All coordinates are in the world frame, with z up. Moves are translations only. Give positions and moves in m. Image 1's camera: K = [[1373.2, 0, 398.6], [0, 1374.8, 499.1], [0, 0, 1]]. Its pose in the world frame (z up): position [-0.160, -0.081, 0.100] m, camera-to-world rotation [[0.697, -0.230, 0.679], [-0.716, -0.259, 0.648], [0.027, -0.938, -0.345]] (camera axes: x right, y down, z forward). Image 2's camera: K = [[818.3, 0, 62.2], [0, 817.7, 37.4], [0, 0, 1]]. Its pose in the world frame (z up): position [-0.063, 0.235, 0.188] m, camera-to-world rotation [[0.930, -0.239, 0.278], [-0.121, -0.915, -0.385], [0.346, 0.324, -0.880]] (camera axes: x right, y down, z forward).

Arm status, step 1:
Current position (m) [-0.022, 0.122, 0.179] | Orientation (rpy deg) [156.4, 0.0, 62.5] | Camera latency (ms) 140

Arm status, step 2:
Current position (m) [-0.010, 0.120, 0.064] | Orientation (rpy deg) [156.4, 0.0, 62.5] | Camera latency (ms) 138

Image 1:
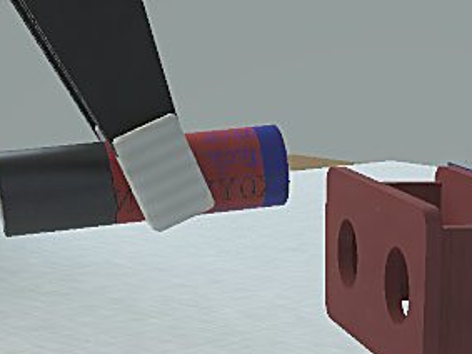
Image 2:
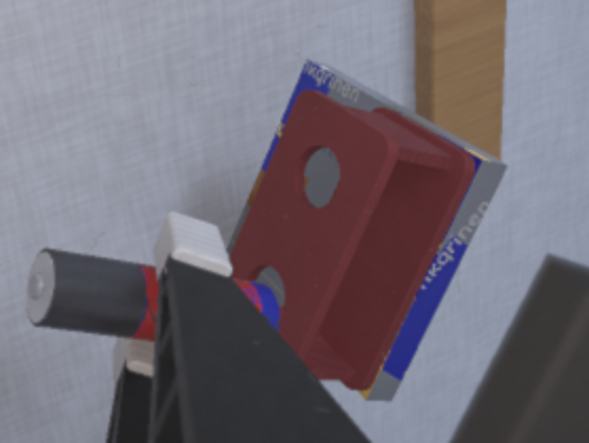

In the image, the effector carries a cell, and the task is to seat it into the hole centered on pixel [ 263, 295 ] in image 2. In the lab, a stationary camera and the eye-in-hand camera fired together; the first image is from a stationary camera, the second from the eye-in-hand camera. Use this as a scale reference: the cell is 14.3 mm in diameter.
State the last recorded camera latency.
138 ms

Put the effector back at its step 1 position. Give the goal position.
[-0.022, 0.122, 0.179]

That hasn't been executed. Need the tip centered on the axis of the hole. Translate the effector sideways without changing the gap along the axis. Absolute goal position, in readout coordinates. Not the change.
[-0.014, 0.113, 0.043]
